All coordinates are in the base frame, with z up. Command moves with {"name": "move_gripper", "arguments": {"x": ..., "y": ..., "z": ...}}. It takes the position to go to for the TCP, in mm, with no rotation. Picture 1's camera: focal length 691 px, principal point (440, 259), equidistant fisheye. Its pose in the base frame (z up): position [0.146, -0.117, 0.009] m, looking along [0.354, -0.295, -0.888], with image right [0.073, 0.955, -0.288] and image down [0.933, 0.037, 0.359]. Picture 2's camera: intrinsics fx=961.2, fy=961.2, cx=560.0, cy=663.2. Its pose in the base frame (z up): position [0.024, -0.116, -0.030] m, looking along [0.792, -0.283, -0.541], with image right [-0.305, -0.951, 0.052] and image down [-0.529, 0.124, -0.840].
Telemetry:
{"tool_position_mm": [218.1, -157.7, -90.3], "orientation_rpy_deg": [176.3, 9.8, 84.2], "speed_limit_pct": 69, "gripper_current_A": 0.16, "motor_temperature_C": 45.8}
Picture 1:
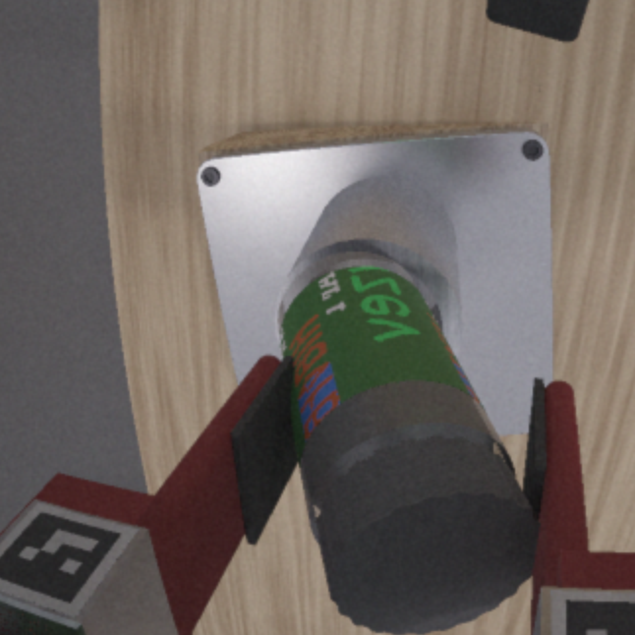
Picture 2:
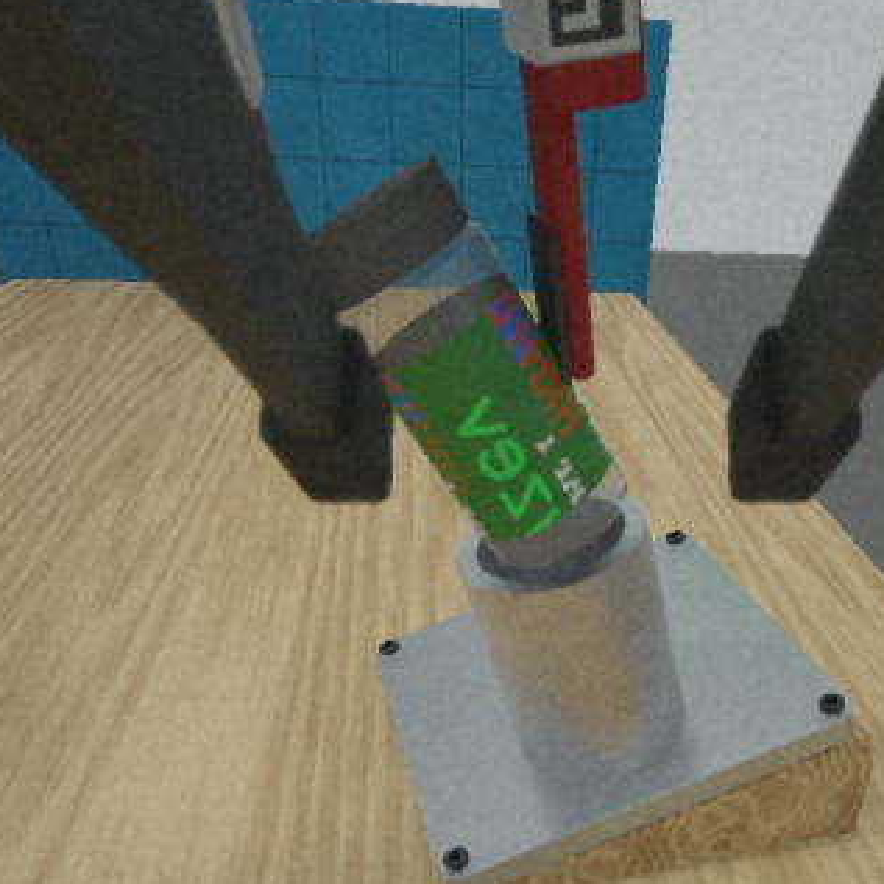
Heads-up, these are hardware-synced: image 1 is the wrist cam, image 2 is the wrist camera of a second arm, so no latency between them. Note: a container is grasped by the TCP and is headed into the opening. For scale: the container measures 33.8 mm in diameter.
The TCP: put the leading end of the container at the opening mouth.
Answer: {"name": "move_gripper", "arguments": {"x": 224.6, "y": -156.4, "z": -96.2}}
